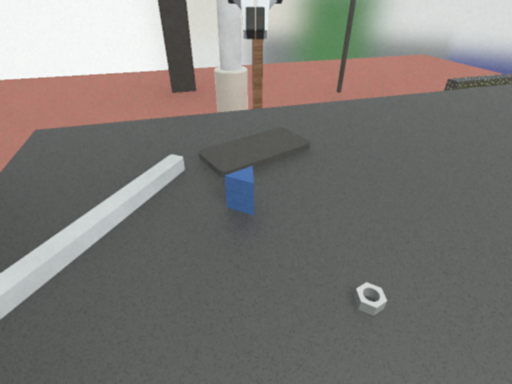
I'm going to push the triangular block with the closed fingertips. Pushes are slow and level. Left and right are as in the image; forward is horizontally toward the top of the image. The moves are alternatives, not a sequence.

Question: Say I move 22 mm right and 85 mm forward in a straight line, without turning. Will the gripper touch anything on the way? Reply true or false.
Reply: false

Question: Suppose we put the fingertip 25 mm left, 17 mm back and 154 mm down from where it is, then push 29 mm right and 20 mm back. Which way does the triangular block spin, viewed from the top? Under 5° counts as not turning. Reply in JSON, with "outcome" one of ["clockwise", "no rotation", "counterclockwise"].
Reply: {"outcome": "clockwise"}

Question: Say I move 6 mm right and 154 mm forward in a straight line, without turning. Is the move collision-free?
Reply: Yes
